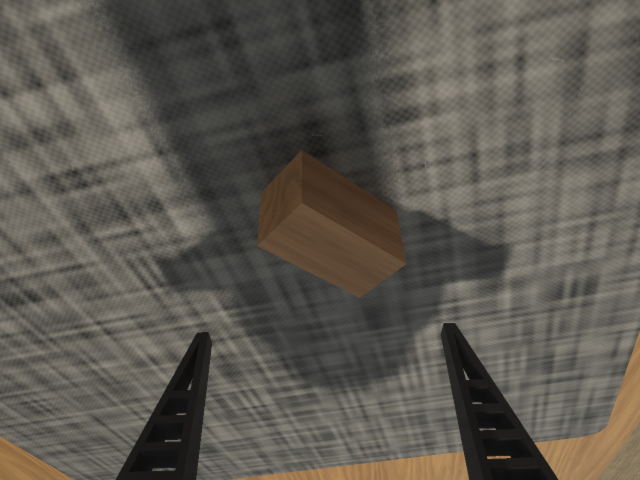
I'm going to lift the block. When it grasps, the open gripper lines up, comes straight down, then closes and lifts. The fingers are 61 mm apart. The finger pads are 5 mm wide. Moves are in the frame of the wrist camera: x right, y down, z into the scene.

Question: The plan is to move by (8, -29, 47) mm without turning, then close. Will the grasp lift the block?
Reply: Yes

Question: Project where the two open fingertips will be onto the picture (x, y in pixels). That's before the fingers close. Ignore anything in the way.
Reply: (261, 230) and (433, 224)

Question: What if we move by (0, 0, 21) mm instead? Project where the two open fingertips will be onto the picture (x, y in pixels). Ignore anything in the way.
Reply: (225, 325) and (425, 317)

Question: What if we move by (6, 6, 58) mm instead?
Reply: (259, 325) and (421, 319)

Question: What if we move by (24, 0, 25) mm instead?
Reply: (304, 322) and (500, 315)
